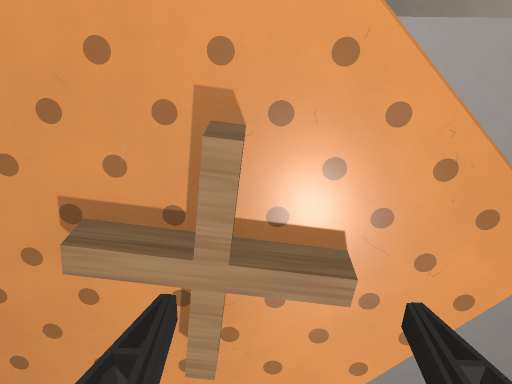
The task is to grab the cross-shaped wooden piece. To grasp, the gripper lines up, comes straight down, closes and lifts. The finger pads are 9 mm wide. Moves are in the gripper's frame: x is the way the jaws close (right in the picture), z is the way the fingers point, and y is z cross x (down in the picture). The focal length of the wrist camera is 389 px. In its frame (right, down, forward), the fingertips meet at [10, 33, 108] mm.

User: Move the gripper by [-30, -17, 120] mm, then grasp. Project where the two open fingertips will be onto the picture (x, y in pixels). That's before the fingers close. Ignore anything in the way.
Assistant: [164, 129] and [280, 133]

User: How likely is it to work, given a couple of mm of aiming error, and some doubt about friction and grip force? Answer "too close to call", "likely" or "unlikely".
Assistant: likely
